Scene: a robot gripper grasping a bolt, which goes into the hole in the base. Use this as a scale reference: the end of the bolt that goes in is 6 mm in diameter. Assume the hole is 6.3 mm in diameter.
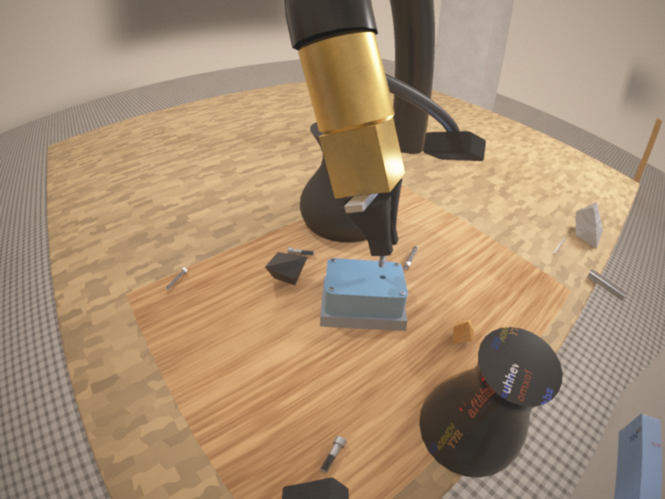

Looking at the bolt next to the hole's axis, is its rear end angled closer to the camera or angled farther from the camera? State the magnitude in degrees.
Hard to tell from this view: somewhere between 36 degrees closer and 0 degrees. A closer look or another angle would help.

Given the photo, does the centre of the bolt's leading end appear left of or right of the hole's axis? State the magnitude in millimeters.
Left, 3 mm

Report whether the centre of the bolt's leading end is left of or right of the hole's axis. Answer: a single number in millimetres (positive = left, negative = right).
3
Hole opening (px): (382, 277)
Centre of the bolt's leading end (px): (381, 265)
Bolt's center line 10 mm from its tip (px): (382, 257)
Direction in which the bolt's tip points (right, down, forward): [-0.06, 0.81, 0.58]
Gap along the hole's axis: 12 mm
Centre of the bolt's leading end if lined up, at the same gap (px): (384, 266)
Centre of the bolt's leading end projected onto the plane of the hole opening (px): (379, 276)
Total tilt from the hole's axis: 5 degrees
